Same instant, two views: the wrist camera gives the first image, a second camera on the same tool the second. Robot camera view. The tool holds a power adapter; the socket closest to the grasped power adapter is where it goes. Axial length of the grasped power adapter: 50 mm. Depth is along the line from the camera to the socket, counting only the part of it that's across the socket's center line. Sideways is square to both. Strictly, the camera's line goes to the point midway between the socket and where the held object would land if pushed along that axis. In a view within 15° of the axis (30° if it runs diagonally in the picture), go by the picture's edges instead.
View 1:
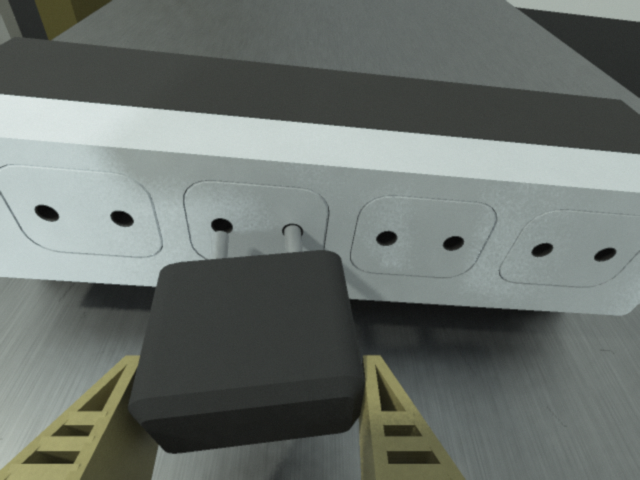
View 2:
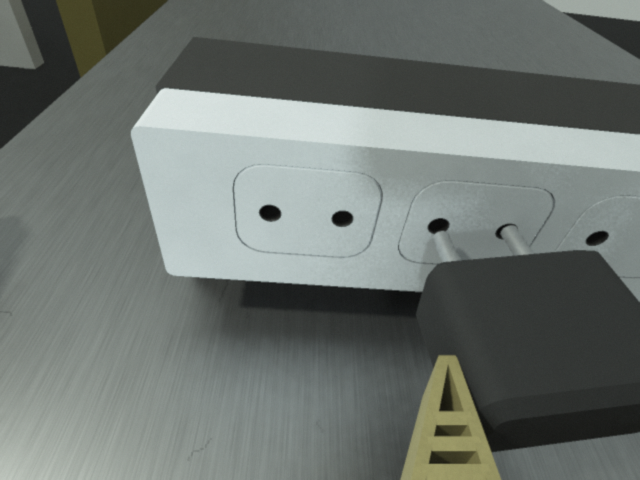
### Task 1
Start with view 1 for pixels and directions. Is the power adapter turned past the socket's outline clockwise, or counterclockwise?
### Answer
counterclockwise
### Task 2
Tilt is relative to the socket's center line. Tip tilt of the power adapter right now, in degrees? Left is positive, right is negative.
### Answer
+7°
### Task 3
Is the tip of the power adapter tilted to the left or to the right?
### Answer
The tip is tilted to the left.
